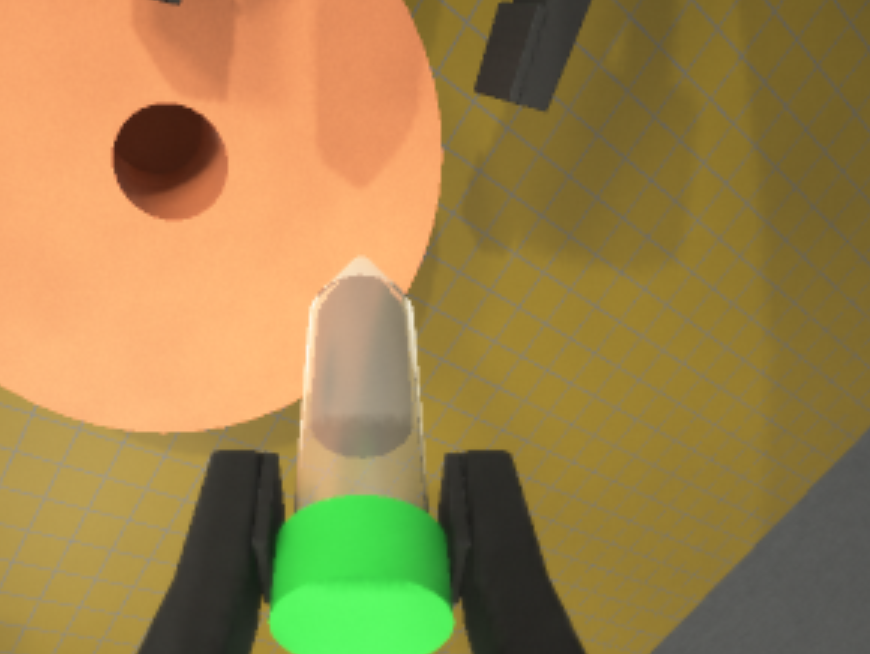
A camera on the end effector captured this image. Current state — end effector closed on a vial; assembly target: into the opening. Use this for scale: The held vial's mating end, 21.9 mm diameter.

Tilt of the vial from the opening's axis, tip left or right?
Right
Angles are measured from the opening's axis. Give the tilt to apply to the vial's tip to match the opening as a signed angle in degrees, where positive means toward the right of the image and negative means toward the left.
-18°
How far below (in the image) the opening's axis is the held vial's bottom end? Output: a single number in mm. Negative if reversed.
21
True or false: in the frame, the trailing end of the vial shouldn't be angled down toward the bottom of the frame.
True
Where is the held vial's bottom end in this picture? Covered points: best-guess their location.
(361, 267)
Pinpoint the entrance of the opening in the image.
(171, 164)
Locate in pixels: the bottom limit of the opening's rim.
(179, 220)
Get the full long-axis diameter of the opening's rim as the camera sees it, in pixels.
121
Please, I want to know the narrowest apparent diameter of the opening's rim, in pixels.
112
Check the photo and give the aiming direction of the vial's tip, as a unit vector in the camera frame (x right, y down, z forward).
[0.00, -0.73, 0.68]
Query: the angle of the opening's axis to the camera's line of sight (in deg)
14
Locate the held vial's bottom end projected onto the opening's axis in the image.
(181, 186)
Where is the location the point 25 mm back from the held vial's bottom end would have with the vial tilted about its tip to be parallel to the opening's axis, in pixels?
(399, 311)
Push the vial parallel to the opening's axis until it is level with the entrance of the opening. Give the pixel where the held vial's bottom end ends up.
(339, 241)
